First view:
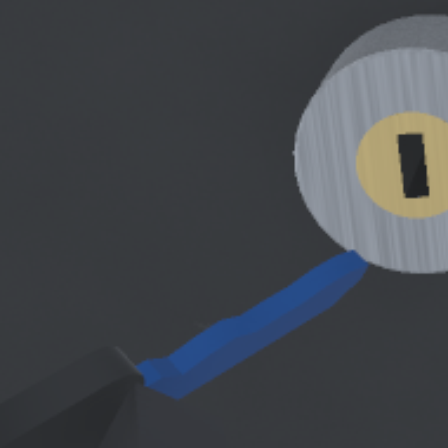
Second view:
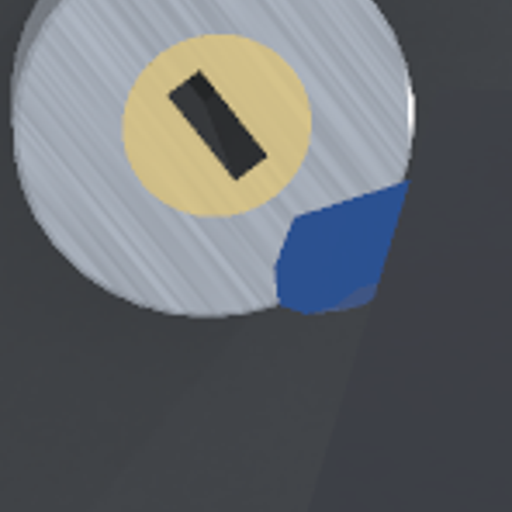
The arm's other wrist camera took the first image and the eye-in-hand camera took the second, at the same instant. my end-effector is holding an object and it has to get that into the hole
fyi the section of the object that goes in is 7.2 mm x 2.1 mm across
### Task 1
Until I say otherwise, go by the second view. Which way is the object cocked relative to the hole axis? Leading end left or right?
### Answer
left
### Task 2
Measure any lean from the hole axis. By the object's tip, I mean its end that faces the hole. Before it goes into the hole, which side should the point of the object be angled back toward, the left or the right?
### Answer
It should be angled back toward the right.
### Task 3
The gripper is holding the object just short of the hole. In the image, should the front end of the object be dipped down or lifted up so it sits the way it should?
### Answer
up
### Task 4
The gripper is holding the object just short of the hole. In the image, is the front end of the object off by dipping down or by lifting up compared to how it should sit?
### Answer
down
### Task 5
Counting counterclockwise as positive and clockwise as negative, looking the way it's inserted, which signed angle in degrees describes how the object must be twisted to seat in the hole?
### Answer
36°
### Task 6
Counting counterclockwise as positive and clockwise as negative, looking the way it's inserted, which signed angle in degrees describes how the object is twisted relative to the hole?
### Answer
-36°
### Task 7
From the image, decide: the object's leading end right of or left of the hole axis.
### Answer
right
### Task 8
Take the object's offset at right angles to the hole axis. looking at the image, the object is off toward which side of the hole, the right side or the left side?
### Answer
the right side
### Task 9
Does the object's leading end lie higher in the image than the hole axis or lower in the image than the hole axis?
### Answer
lower
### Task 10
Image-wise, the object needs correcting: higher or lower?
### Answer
Higher
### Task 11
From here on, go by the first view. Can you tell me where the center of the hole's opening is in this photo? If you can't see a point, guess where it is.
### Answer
(413, 165)
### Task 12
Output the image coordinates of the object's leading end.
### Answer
(357, 263)
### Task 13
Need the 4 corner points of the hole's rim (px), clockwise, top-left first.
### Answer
(396, 134), (422, 132), (429, 196), (404, 198)
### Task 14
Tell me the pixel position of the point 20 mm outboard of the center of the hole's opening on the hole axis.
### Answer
(382, 236)
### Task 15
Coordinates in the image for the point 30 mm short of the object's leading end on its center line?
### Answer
(121, 404)
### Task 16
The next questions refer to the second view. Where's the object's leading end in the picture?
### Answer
(292, 284)
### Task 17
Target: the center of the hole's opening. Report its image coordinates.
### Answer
(217, 125)
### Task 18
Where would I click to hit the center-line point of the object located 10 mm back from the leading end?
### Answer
(380, 259)
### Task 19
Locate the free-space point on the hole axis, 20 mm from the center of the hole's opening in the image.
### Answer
(242, 186)
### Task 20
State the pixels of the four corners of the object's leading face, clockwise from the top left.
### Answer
(273, 267), (305, 265), (310, 301), (278, 304)
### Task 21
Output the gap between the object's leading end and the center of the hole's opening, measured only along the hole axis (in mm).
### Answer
33.8 mm
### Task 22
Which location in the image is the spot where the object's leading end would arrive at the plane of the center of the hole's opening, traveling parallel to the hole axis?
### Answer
(242, 164)
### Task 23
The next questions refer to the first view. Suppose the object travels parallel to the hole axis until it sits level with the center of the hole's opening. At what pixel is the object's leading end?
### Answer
(413, 138)
